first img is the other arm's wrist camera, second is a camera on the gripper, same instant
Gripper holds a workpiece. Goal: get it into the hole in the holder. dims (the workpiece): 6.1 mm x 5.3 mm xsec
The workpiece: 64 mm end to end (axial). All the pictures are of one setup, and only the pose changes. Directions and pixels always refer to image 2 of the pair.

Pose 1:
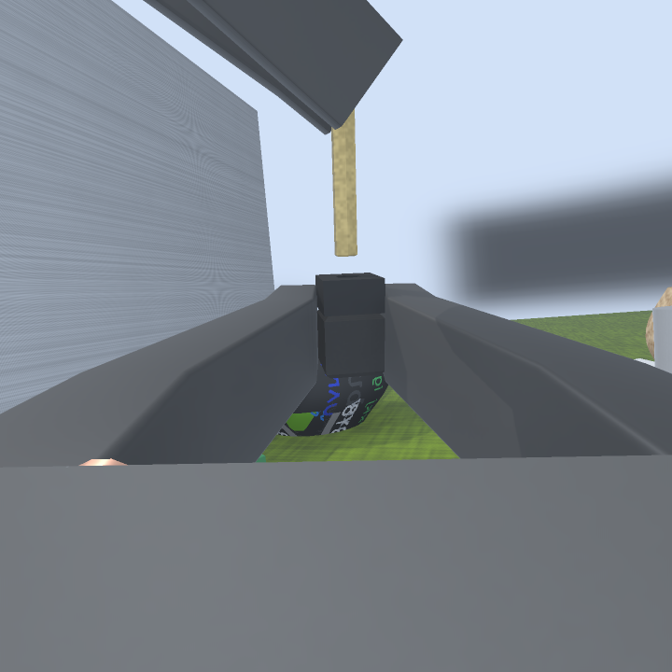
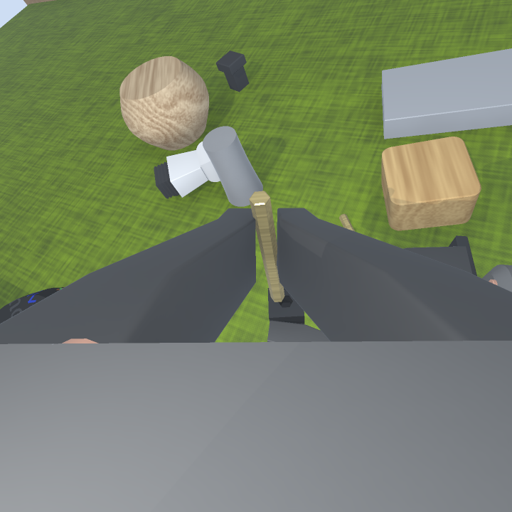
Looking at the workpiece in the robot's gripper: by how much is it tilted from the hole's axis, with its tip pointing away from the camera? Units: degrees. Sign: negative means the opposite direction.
0

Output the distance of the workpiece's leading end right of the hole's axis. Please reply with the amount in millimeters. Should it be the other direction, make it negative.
-3.1

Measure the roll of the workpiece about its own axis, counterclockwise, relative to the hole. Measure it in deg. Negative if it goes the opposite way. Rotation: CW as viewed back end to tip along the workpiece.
0

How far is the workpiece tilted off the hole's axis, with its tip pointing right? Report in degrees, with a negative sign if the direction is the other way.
0

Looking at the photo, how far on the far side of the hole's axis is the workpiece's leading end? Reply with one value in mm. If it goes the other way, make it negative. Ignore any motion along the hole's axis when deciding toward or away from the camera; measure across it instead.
0.4

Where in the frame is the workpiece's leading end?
(277, 296)

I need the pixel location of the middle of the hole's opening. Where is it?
(285, 301)

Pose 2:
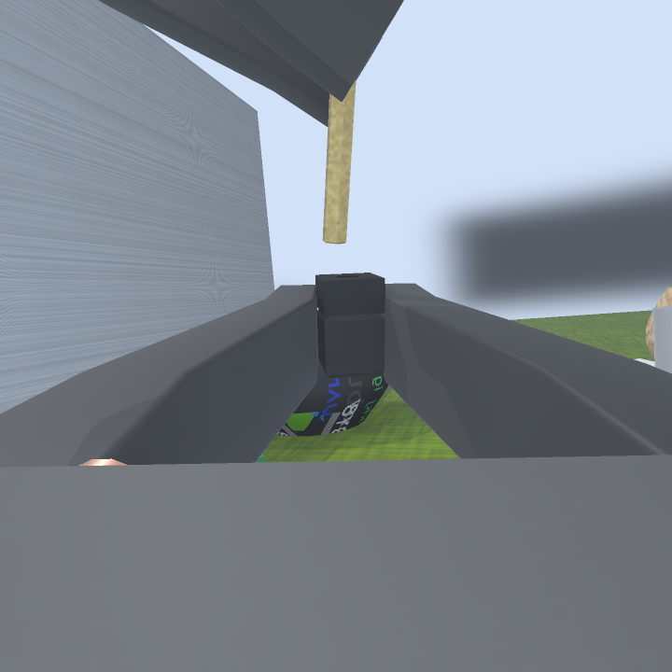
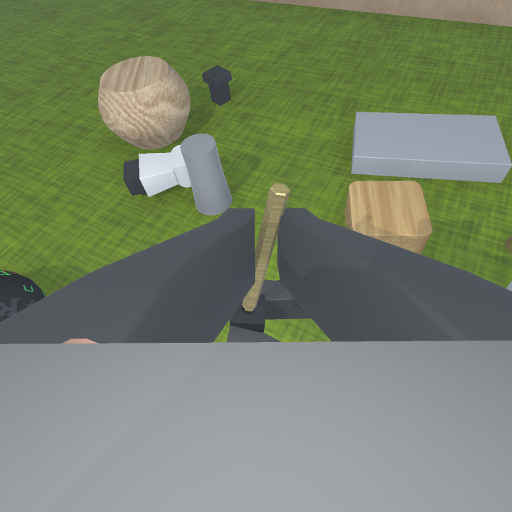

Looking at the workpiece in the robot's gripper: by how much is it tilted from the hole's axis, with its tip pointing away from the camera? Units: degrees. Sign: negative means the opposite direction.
-4

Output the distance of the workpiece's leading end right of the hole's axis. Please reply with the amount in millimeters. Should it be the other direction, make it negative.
0.3

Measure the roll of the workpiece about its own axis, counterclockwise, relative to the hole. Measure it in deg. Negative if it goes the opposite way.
2

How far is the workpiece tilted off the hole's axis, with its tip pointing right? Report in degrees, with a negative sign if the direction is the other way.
-5

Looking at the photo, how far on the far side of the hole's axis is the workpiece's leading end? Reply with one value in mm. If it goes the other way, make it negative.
-3.3

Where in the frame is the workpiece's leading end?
(249, 306)

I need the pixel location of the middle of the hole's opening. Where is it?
(248, 308)
